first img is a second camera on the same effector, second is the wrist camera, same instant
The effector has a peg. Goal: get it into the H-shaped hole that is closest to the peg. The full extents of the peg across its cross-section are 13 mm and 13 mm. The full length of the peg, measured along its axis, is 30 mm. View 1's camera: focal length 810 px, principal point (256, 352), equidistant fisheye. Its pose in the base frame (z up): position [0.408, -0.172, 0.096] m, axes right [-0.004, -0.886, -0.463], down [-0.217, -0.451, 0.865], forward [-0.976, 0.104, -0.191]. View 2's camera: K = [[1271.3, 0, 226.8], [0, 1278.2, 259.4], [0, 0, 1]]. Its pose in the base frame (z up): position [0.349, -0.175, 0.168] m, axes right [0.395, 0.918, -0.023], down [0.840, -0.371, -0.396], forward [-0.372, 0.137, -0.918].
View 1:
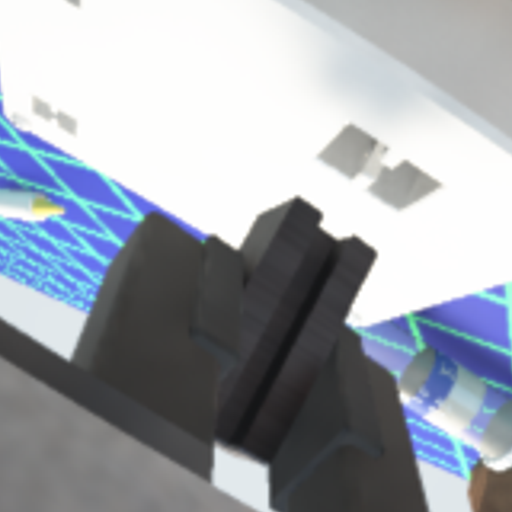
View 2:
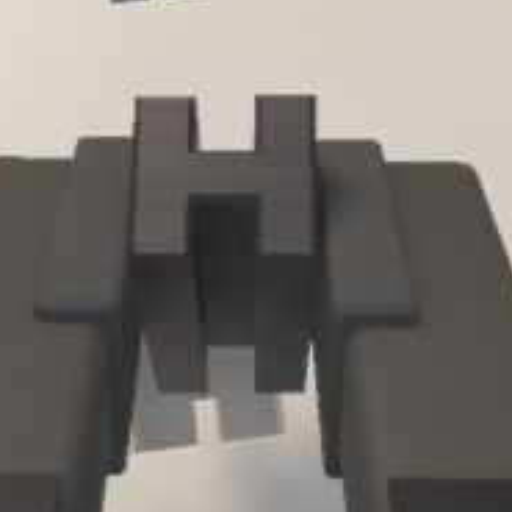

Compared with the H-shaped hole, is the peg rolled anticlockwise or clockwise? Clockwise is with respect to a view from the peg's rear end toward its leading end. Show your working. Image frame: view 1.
Across its leading end, its midline runs from (280, 203) to (354, 254)
Matched to the H-shaped hole, that would run from (278, 205) to (356, 253)
So it's rolled about 8° clockwise
So: Clockwise

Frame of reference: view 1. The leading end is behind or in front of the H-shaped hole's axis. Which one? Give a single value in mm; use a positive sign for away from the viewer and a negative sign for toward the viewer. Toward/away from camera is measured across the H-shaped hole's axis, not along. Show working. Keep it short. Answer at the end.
View 1: leading end at (318, 229), H-shaped hole at (376, 171)
View 2: leading end at (232, 326), H-shaped hole at (201, 370)
Let g be the gap along the axis, d the offset away from view 1's camera, and s the offset to the right in view 1
s ≈ -3.2 mm
In view 1 it looks 10.1 mm out along the axis: 0.9 g + 0.44 d + 0.01 s = 10.1
In view 2 it looks 3.6 mm out along the axis: 0.32 g + 0.93 d - 0.17 s = 3.6
Solving: g = 11.6 mm, d = -0.7 mm
So: -0.7

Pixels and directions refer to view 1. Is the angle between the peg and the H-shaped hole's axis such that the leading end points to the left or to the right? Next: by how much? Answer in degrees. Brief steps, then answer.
Leading end at (318, 229)
20 mm back along its center line: (245, 364)
If it were straight, that would be at (245, 364)
The difference has a component of 0.0 px to the left
At about 8.13 px/mm, that's 0.0 / 8.13 = 0.0 mm
Its rear end leans asin(0.0 / 20) = 0° that way
So: 0°

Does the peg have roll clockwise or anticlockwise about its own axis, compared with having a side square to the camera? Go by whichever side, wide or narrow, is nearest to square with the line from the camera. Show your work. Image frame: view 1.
Across its leading end, its midline runs from (280, 203) to (354, 254)
Square to the camera, that would run from (276, 207) to (359, 251)
So it's rolled about 18° clockwise
So: Clockwise
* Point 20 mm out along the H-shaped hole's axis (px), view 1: (310, 297)
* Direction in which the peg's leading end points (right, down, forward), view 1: [0.46, -0.87, 0.19]
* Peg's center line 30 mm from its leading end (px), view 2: (224, 175)
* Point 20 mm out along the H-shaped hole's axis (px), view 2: (192, 295)
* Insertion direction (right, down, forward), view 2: [0.02, 0.40, 0.92]
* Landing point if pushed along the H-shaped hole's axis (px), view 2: (234, 367)
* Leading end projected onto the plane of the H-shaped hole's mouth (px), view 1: (356, 158)

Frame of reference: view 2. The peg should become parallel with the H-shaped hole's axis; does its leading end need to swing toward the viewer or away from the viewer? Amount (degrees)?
0°
